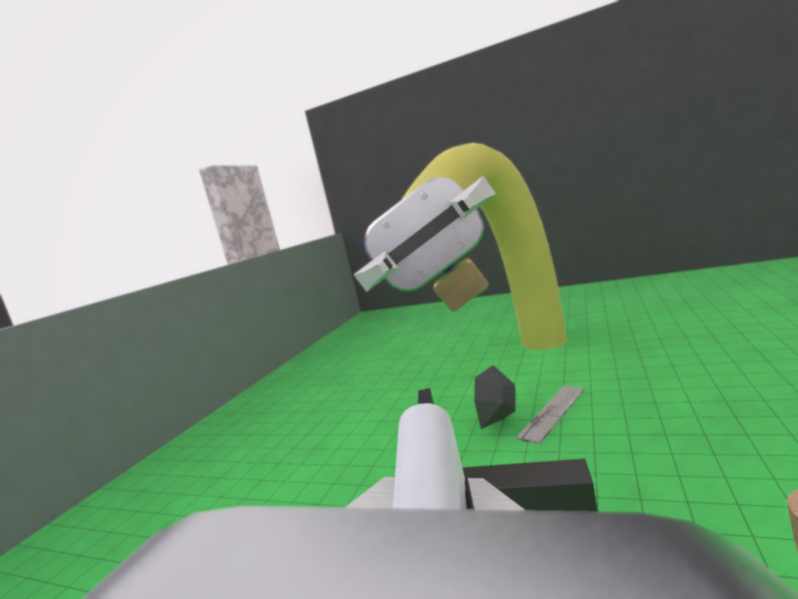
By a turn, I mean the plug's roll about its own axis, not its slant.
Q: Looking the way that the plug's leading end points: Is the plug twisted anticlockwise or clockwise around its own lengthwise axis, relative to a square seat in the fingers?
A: Anticlockwise
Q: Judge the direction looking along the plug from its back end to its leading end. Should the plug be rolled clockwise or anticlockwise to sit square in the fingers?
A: Clockwise
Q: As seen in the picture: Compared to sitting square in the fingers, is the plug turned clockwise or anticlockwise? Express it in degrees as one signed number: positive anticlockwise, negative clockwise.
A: +11
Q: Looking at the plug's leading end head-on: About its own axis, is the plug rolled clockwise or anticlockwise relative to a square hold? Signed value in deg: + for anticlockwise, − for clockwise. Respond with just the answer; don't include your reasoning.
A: -11
